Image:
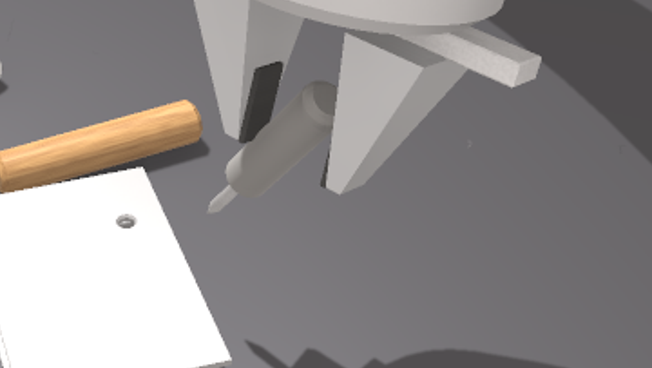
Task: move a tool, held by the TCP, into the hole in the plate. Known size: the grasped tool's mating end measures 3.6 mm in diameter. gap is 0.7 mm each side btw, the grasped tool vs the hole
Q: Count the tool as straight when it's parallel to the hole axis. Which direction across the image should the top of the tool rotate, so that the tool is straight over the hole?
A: Left

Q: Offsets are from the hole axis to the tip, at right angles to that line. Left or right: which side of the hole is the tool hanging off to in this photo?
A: right

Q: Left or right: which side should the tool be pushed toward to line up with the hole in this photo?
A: left

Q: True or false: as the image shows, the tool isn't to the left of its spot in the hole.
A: True

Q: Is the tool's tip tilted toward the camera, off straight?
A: No.

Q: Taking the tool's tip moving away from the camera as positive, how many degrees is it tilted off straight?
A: 25°

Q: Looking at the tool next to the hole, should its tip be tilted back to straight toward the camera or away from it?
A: Its tip should be tilted back toward the camera.

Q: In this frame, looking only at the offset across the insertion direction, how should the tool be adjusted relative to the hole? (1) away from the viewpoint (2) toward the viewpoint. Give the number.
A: 1
